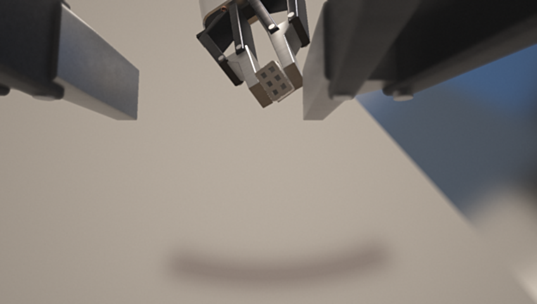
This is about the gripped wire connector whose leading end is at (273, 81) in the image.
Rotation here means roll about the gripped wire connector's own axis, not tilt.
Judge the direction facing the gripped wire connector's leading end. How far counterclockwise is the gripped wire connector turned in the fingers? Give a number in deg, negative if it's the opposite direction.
6
